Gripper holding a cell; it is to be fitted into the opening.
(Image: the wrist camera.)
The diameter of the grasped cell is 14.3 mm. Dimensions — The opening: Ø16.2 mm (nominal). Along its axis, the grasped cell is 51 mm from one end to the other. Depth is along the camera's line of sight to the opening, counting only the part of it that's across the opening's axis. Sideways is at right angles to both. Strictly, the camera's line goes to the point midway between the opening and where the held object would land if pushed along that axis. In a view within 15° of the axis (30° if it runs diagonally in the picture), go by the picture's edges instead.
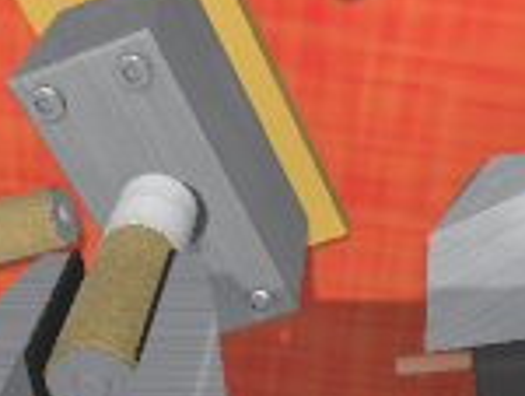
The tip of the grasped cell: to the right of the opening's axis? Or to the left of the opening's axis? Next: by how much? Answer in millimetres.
left, 1.6 mm
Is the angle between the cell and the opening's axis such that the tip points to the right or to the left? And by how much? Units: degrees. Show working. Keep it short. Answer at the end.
Tip at (158, 206)
50 mm back along its center line: (93, 384)
If it were straight, that would be at (93, 384)
The difference has a component of 0.0 px to the right
At about 7.11 px/mm, that's 0.0 / 7.11 = 0.0 mm
Its tail end leans asin(0.0 / 50) = 0° that way
Answer: 0°
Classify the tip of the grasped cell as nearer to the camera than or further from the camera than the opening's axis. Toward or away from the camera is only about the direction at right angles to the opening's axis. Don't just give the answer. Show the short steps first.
Tip at (158, 206), opening at (165, 213)
Gap along the axis ≈ 2.7 mm
Pushed straight in, it lands at (161, 198)
Its miss has a component of 12.7 px nearer to the camera
Scale that way ≈ 4.46 px/mm
Offset = 12.7 / 4.46 = 2.8 mm
Answer: nearer
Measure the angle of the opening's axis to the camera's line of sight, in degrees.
33°
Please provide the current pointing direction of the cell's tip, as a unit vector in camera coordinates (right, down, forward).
[0.00, -0.55, 0.84]
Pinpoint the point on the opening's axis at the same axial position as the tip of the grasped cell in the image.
(162, 221)
